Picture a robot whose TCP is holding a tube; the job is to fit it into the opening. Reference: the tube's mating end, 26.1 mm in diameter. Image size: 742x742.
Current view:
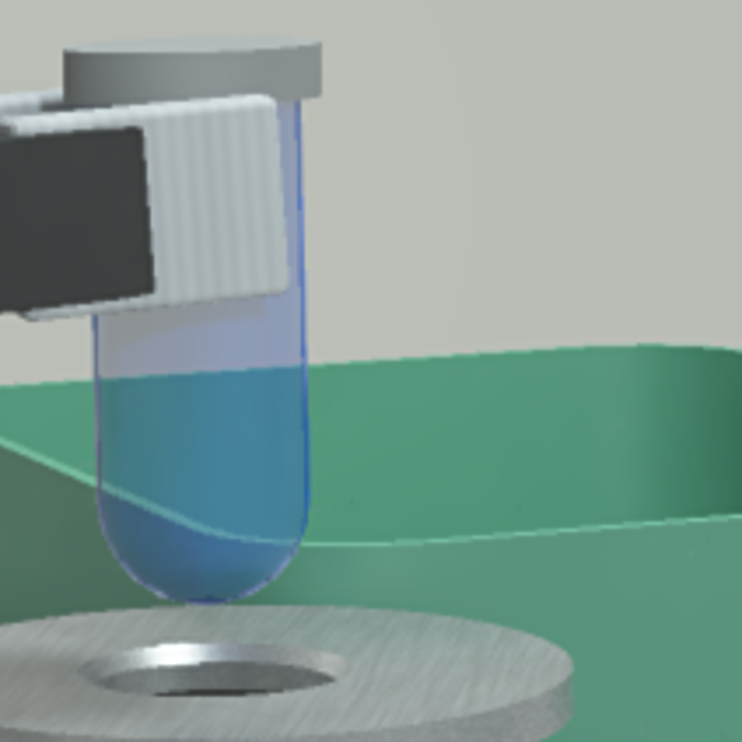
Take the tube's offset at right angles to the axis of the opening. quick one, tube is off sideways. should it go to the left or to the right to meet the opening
to the right

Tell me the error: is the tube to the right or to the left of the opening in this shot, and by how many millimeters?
To the left, 0.8 millimeters

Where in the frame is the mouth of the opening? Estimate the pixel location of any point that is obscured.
x=214, y=669

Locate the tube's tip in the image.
x=206, y=601

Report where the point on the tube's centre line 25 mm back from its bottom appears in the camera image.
x=201, y=398

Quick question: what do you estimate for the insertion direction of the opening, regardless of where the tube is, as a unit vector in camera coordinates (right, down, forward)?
[0.03, 1.00, 0.09]

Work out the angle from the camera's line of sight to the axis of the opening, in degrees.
79

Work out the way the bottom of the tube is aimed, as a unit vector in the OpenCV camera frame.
[0.03, 1.00, 0.09]

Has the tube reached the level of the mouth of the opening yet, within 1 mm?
No

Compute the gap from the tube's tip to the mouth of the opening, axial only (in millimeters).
8.5

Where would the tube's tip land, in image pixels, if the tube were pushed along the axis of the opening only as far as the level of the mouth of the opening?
x=207, y=669
